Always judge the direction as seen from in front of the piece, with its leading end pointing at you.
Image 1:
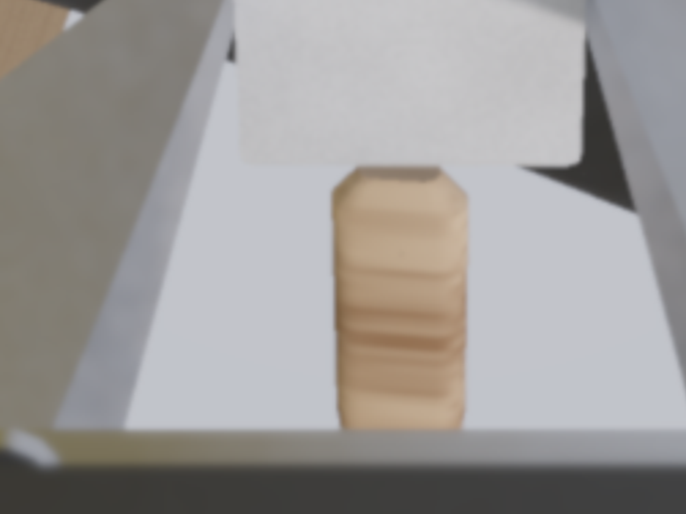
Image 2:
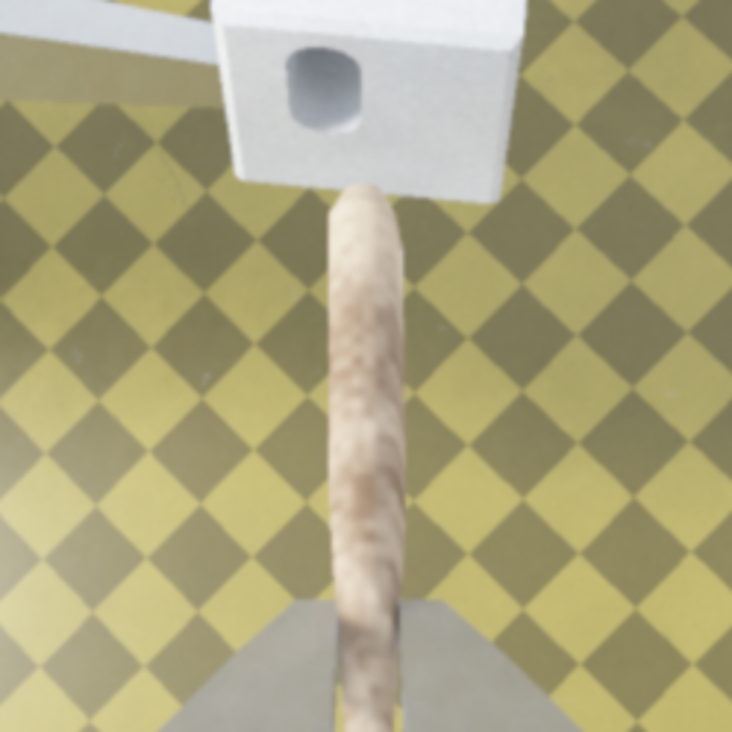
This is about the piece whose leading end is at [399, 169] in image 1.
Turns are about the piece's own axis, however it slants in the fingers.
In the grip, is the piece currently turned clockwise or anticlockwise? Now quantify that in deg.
6° clockwise

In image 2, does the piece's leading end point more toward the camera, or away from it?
away

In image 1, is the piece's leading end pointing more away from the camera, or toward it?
toward
